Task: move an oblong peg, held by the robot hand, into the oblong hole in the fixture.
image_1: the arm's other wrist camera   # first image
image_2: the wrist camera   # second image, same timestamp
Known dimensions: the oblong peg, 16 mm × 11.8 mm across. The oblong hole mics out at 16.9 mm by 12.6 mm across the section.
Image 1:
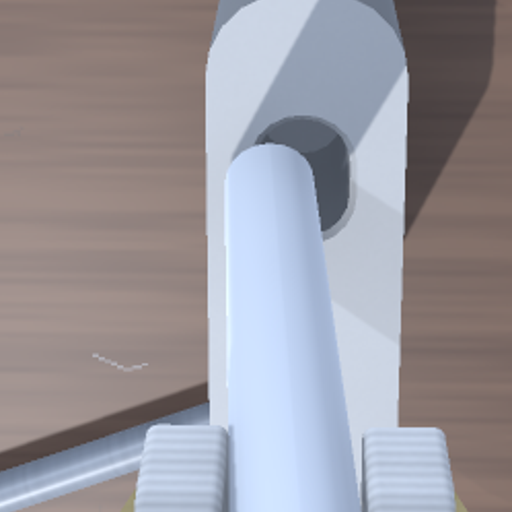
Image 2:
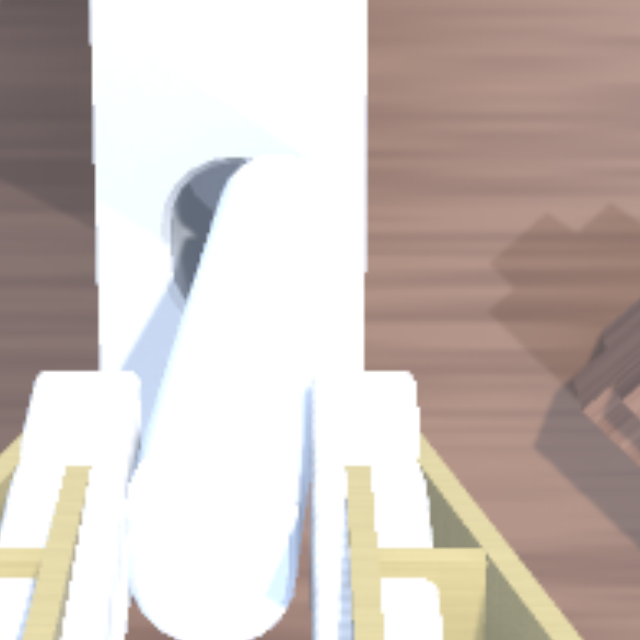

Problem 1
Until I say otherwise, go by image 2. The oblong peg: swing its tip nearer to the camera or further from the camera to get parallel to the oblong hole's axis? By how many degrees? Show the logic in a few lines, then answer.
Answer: Tip at (279, 231)
50 mm back along its center line: (237, 422)
If it were straight, that would be at (275, 463)
The difference has a component of 38.5 px nearer to the camera
At about 11.7 px/mm, that's 38.5 / 11.7 = 3.3 mm
Its back end leans asin(3.3 / 50) = 4° that way, so its tip points further from the camera
Final answer: nearer, 4°
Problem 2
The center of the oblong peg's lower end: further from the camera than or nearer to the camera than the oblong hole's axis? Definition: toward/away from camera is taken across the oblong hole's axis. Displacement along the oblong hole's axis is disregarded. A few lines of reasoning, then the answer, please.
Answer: Image 2: tip at (279, 231), oblong hole at (235, 246)
Image 1: tip at (269, 196), oblong hole at (302, 181)
Let g be the gap along the axis, d the offset away from image 2's camera, and s the offset to the right in image 2
s ≈ 4.3 mm
In image 2 it looks -1.7 mm out along the axis: 0.37 g + 0.93 d - 0.02 s = -1.7
In image 1 it looks 2.0 mm out along the axis: 0.4 g - 0.92 d - 0.05 s = 2.0
Solving: g = 0.8 mm, d = -2.1 mm
Final answer: nearer
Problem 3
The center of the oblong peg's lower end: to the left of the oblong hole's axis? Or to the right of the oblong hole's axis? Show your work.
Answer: Tip at (279, 231), oblong hole at (235, 246)
Gap along the axis ≈ 0.8 mm
Pushed straight in, it lands at (279, 228)
Its miss has a component of 44.0 px to the right
Scale that way ≈ 10.2 px/mm
Offset = 44.0 / 10.2 = 4.3 mm
Final answer: right
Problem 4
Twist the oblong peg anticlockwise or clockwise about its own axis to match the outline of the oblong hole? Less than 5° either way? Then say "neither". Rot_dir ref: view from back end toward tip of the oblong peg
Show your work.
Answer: Across its tip, its midline runs from (225, 230) to (334, 232)
Matched to the oblong hole, that would run from (225, 230) to (334, 232)
So it's rolled about 0°
Final answer: neither
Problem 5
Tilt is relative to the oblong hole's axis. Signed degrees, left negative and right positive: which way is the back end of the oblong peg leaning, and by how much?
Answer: -4°
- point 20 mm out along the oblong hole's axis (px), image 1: (302, 248)
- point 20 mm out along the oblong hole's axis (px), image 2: (229, 328)
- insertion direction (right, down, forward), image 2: [0.00, -0.31, 0.95]
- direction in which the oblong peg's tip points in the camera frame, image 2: [0.06, -0.24, 0.97]
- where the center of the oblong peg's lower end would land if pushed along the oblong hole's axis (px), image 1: (269, 193)
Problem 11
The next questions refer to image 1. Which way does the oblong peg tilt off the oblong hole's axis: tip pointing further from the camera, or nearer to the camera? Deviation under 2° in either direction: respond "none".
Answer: nearer
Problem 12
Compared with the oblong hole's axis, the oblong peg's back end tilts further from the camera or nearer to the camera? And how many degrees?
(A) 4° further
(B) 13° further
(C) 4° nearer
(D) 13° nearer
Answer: A
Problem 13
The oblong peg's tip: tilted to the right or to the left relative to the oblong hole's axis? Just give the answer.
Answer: left
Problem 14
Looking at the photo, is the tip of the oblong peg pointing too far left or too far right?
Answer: It's pointing too far left.
